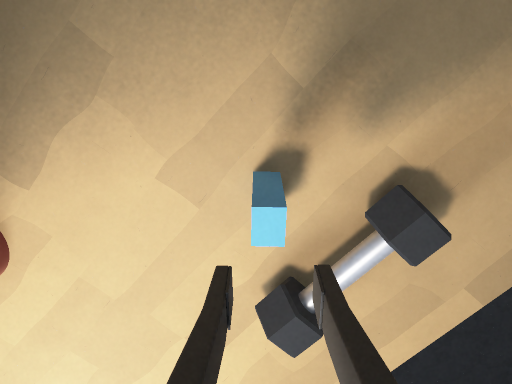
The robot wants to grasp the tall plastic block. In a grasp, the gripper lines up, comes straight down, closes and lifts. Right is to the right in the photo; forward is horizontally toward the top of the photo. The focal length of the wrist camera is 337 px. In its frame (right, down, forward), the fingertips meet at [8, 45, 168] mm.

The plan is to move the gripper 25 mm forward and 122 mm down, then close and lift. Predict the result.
The fingers miss it, and close on air.
